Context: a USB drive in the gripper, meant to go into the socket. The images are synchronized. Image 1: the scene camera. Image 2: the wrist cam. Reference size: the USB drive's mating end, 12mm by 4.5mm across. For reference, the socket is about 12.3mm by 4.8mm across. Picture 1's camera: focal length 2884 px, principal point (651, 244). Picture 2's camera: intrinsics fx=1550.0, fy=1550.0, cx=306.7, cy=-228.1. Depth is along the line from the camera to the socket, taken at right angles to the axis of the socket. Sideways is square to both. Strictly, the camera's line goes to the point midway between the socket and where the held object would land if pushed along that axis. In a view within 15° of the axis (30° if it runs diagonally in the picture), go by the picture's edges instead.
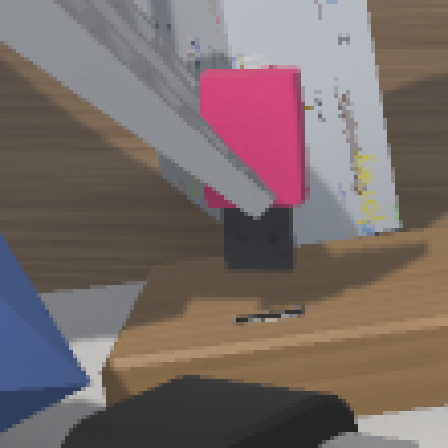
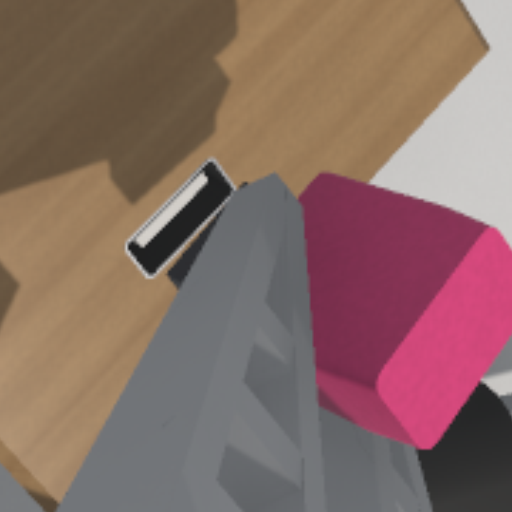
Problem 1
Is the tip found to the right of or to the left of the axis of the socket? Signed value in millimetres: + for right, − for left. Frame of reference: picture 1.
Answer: -0.2
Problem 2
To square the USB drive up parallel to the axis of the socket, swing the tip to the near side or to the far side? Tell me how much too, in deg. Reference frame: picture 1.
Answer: 2° to the far side
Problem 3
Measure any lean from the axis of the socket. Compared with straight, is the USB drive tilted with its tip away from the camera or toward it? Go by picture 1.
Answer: It's tilted with its tip toward the camera.
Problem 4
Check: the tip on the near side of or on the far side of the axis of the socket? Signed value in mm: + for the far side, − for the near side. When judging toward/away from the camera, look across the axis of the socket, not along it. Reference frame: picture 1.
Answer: 1.0
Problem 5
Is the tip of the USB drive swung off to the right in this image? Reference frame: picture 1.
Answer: No.
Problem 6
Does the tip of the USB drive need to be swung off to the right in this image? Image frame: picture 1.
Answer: Yes.
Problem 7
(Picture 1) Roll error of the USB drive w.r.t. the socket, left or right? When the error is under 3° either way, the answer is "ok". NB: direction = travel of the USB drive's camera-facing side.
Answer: ok
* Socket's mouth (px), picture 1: (269, 316)
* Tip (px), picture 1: (260, 268)
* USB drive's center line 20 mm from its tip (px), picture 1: (255, 157)
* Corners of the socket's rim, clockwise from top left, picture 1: (236, 316), (305, 307), (303, 315), (234, 324)
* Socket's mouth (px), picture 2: (181, 217)
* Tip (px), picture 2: (216, 241)
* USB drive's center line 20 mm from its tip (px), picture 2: (343, 290)
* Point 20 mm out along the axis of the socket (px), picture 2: (286, 285)
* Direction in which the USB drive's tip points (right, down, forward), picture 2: [-0.60, 0.02, 0.80]
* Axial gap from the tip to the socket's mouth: 8.6 mm
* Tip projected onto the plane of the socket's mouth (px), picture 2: (174, 213)
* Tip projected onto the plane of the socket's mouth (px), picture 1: (268, 314)
